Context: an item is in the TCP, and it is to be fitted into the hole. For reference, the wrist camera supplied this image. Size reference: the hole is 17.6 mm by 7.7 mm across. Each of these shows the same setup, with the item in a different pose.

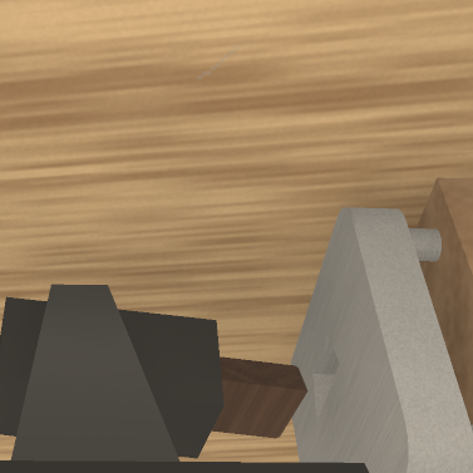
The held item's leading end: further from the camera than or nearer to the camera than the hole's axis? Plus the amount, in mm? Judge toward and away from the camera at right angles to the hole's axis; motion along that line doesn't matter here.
Nearer, 1.1 mm
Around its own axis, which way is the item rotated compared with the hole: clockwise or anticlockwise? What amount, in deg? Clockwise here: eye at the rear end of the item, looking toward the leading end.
0 deg
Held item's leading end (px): (291, 399)
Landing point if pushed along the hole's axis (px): (326, 400)
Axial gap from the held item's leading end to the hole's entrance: 5.7 mm

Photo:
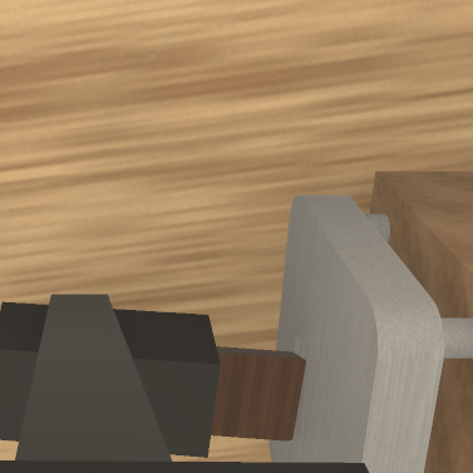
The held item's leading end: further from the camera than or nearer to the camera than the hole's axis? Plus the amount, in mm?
Nearer, 0.4 mm
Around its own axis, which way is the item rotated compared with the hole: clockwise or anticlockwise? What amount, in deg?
Anticlockwise, 1 deg
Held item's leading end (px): (295, 390)
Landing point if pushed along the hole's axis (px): (299, 390)
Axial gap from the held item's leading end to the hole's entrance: 0.5 mm

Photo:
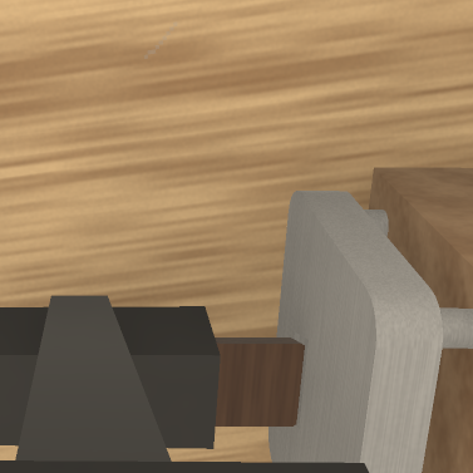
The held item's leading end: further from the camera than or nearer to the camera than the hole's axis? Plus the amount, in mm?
0.0 mm
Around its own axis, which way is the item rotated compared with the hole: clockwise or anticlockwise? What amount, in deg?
0 deg
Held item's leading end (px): (296, 375)
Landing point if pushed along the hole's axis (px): (297, 375)
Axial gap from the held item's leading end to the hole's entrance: 0.2 mm

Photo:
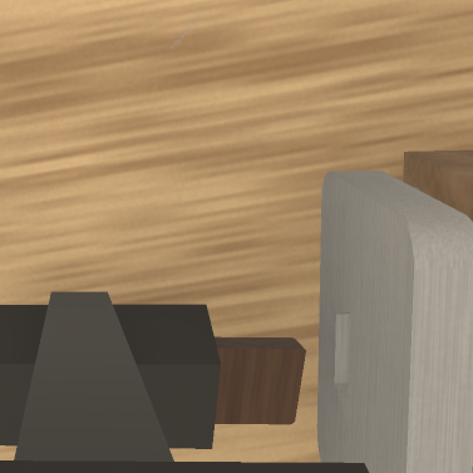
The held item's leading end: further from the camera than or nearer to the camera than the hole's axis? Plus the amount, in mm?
Further, 4.4 mm
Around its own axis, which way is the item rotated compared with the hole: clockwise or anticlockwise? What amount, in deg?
Clockwise, 17 deg
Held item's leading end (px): (296, 375)
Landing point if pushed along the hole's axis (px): (335, 374)
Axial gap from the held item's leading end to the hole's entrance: 6.3 mm

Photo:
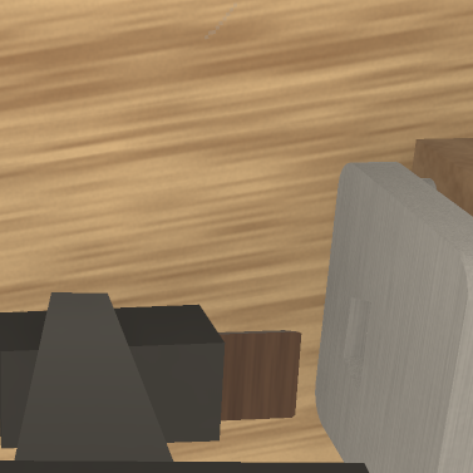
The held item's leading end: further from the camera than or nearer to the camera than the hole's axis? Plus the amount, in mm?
Nearer, 2.2 mm
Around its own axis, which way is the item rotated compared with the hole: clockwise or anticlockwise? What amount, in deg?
Anticlockwise, 6 deg
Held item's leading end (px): (292, 367)
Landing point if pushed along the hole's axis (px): (363, 364)
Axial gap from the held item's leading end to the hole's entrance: 12.1 mm

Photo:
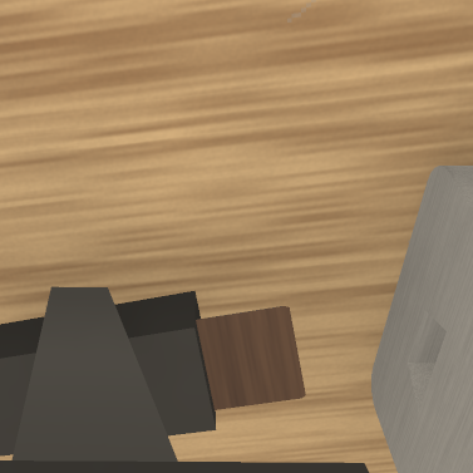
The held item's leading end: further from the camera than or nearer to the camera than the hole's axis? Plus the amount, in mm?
Nearer, 1.1 mm
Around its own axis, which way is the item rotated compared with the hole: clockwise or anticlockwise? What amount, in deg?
Anticlockwise, 23 deg
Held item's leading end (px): (295, 344)
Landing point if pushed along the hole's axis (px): (425, 344)
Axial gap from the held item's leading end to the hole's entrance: 19.9 mm

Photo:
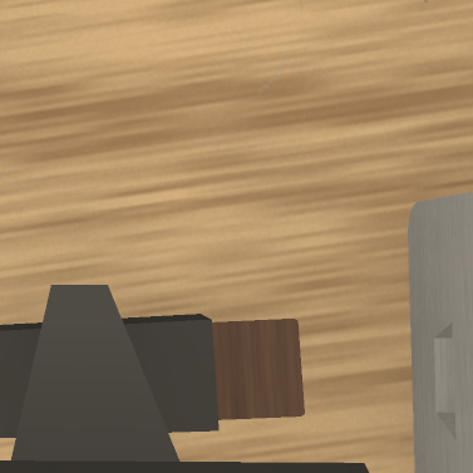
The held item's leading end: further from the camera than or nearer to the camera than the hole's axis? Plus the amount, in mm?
Further, 2.6 mm
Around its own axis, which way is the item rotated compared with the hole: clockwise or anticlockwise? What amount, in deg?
0 deg
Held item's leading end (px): (297, 364)
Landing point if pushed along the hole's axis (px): (437, 366)
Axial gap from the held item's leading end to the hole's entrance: 21.8 mm
